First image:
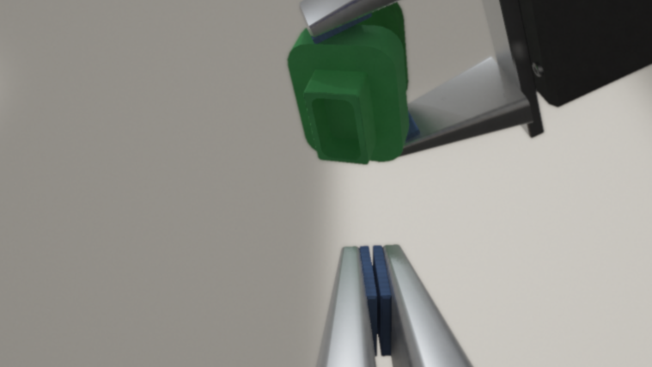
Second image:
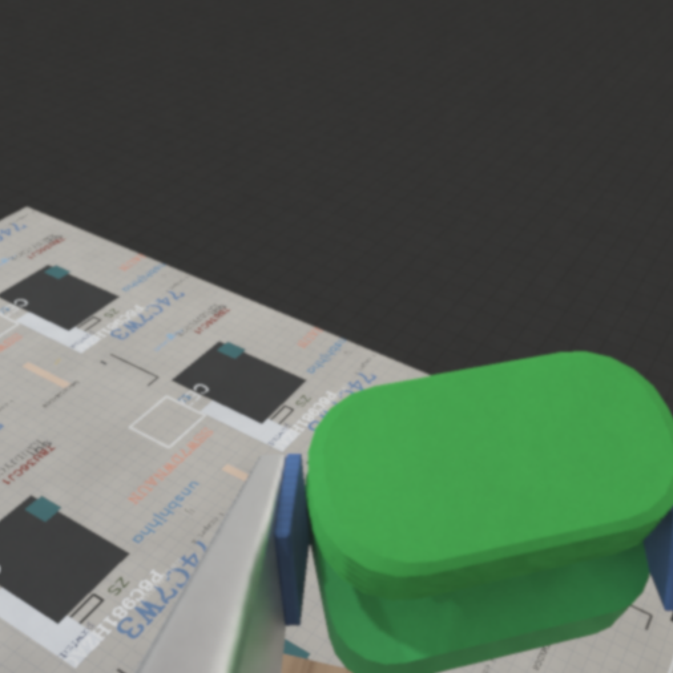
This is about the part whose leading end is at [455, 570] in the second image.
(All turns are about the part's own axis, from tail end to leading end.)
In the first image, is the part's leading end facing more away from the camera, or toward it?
Toward
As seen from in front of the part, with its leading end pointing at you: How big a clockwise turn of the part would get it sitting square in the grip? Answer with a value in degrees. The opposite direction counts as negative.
-12
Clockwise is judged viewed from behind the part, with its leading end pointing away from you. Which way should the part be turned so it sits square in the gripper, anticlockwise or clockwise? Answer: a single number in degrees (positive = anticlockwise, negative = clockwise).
-12
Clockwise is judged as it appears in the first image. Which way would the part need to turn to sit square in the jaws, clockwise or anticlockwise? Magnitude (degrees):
Anticlockwise, 12 deg
